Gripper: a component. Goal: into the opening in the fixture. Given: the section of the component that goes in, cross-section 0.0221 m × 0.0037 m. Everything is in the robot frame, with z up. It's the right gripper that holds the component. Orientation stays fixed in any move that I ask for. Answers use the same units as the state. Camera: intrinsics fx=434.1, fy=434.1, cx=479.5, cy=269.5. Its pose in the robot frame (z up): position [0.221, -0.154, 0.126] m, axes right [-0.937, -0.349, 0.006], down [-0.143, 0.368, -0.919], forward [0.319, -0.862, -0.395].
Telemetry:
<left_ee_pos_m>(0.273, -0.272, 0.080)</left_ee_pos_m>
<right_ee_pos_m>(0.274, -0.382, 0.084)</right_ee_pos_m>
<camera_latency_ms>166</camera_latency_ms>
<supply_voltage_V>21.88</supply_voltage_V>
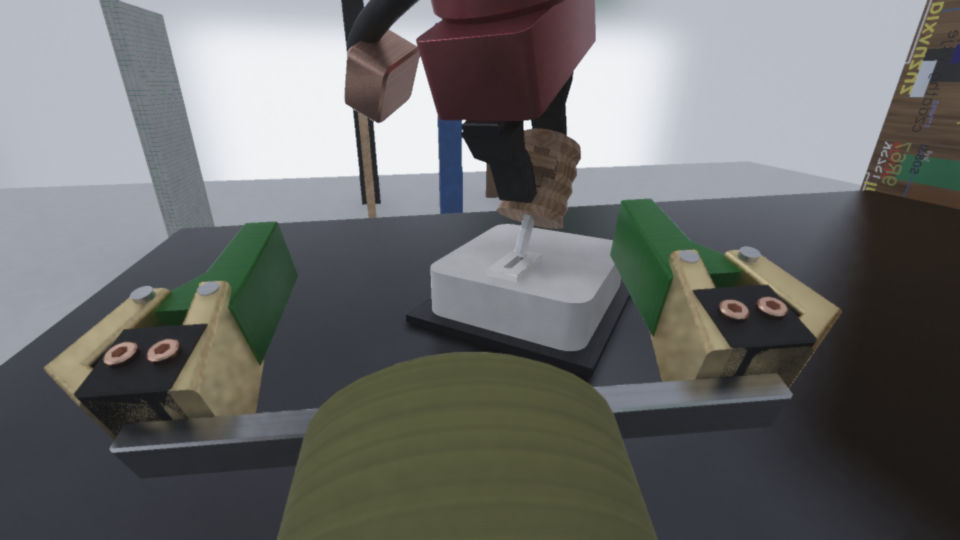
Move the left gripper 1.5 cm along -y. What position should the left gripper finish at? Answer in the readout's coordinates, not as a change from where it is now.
(0.273, -0.287, 0.080)
